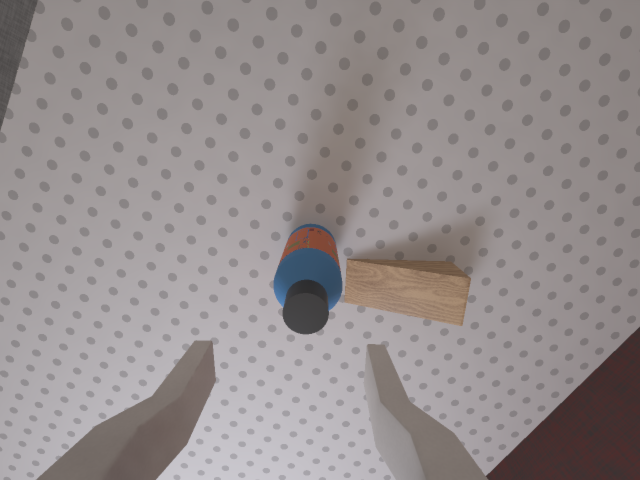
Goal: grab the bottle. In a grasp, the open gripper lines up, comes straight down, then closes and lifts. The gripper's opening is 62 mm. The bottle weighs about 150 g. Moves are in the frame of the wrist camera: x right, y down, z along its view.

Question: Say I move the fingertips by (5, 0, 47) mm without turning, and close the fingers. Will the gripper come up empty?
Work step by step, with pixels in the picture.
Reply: Open fingertips: (252, 327) and (362, 330)
Their height above the table: 141 mm
Way in: clear.
Between the pads: nothing. They close 11 mm short of it.
Answer: Yes

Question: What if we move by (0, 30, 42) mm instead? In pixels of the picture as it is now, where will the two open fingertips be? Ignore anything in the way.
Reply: (241, 384) and (353, 387)

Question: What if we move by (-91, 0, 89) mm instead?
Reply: (129, 310) and (217, 312)
